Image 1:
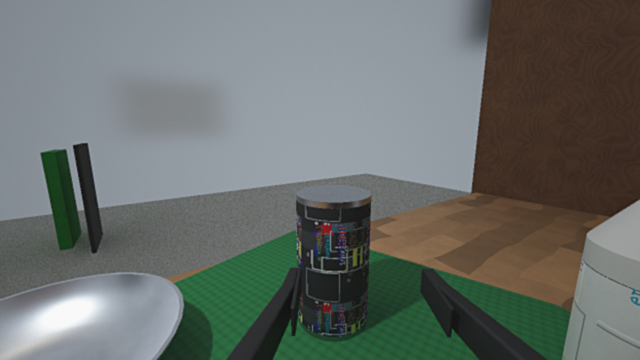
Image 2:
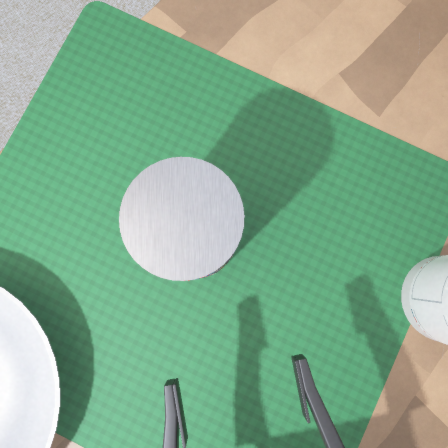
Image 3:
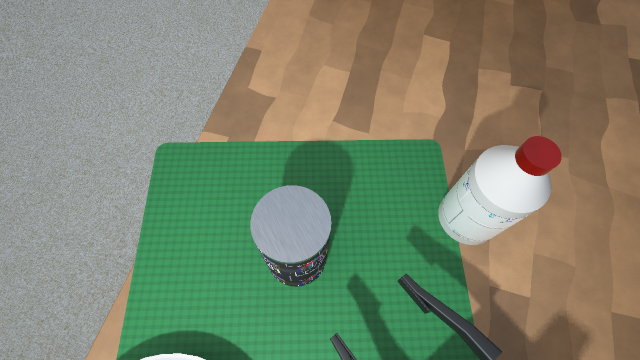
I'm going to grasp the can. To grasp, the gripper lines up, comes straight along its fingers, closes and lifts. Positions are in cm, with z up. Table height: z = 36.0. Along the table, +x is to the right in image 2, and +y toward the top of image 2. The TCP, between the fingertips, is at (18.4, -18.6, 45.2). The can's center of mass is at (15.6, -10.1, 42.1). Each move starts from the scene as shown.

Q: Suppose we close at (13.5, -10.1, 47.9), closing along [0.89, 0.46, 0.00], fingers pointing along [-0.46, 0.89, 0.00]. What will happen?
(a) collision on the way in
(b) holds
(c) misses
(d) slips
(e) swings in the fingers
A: a

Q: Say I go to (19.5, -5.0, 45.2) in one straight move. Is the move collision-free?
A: No
